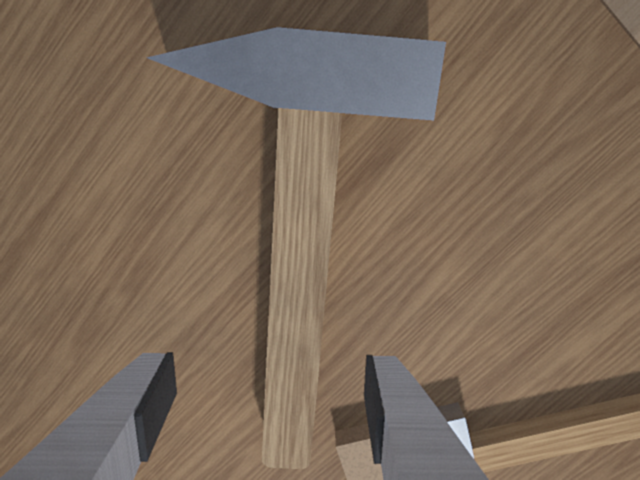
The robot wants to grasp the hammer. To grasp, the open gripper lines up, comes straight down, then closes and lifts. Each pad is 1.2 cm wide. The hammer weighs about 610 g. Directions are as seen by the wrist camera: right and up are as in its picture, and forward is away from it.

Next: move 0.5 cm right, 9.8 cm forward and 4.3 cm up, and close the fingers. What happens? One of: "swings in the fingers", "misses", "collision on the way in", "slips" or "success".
swings in the fingers

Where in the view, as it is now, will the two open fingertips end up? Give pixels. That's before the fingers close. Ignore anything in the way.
(252, 215) and (355, 216)
